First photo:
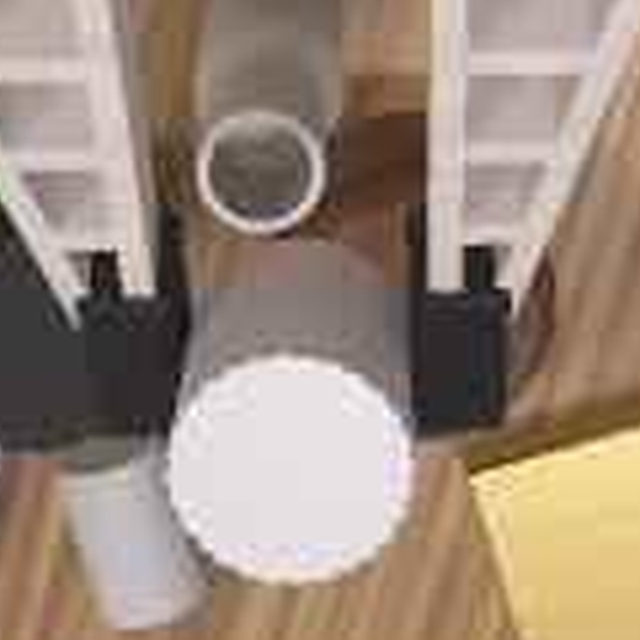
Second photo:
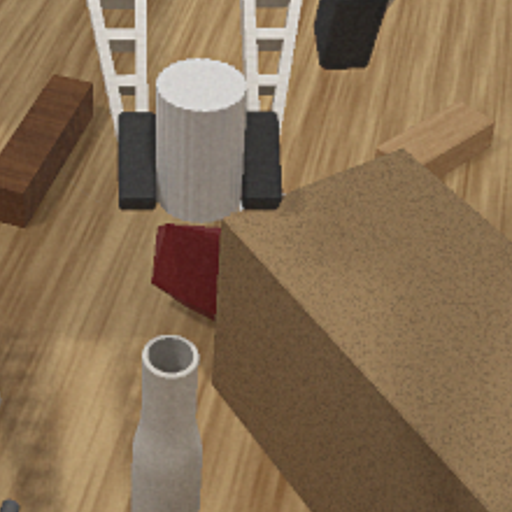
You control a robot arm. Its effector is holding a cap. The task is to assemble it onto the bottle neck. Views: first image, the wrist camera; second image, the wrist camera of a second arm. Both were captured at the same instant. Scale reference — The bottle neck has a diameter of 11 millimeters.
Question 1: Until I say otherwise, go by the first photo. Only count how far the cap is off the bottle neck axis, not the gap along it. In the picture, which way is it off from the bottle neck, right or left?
right
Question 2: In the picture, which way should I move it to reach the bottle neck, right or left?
left
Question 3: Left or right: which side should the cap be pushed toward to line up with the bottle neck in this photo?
left
